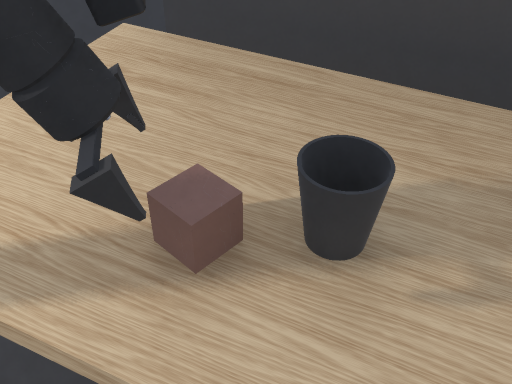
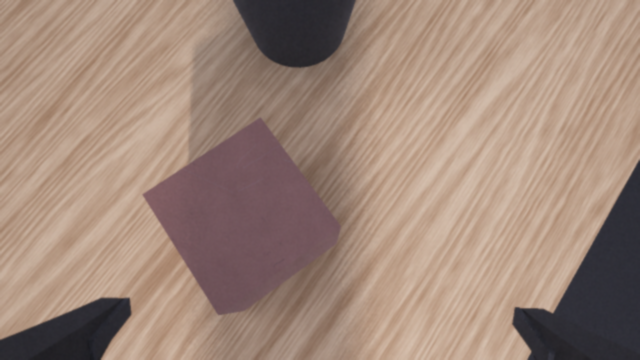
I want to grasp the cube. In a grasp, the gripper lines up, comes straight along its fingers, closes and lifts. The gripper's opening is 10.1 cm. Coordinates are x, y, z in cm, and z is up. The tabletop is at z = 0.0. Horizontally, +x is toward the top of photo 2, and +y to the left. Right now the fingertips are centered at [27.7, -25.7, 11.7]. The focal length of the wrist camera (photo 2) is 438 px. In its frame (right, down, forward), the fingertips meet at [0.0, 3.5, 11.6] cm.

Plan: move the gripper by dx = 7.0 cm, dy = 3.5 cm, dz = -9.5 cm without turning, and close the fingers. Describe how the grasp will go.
It's held firmly, and lifts cleanly.
